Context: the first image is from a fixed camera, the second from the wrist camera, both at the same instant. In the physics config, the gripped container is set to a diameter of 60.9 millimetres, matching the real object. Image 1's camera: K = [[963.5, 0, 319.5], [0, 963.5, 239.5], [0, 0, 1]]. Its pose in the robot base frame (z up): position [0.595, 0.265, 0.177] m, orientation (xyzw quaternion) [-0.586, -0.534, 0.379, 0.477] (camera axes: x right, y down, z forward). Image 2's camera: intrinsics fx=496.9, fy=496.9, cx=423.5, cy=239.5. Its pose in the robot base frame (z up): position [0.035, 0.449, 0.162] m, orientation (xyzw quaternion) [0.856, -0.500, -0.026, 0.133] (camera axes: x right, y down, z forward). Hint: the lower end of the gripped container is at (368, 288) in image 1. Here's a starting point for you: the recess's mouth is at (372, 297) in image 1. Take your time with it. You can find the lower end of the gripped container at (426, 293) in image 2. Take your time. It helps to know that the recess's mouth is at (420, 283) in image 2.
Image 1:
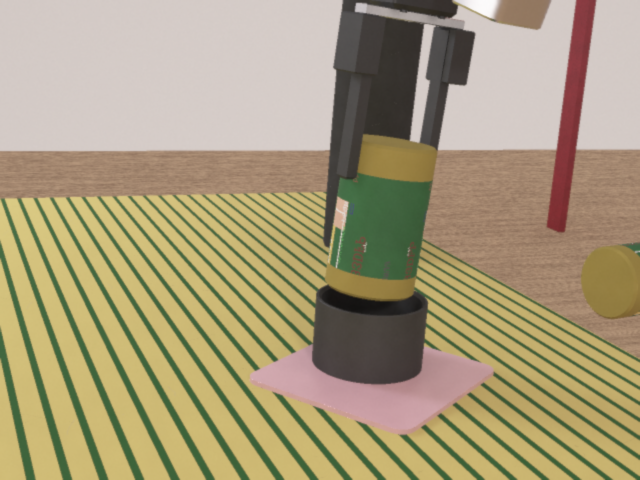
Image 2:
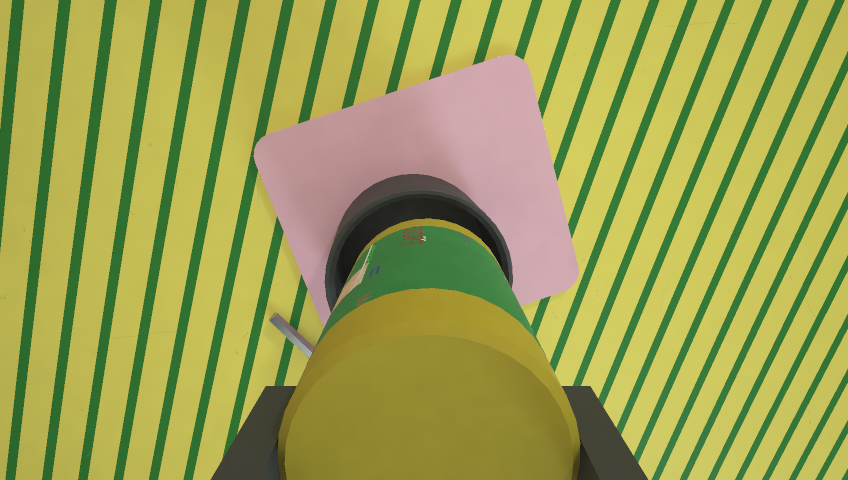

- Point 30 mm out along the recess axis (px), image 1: (375, 255)
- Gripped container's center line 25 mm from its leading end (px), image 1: (374, 252)
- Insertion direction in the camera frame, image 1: [-0.07, 0.96, 0.26]
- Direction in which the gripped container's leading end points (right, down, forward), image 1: [-0.14, 0.97, 0.21]
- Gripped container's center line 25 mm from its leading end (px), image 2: (426, 318)
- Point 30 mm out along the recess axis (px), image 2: (427, 312)
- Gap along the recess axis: 6 mm
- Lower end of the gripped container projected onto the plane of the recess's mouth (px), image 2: (425, 287)
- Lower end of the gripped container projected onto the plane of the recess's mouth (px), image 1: (368, 296)
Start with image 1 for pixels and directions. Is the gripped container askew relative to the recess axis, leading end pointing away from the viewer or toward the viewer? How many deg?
Toward, 3 deg
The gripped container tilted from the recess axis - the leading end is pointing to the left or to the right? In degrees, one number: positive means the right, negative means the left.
-4
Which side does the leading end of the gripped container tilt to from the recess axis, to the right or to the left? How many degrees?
Left, 4 deg
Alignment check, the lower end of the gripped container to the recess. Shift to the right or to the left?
Right
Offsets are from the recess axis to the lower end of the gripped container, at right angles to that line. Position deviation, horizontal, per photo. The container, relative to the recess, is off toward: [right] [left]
Left
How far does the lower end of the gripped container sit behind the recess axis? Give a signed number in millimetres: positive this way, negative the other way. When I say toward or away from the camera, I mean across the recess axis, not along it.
0
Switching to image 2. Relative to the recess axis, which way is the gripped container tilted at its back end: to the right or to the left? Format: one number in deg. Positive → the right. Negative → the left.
-5
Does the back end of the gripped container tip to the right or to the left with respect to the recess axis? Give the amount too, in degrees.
Left, 5 deg
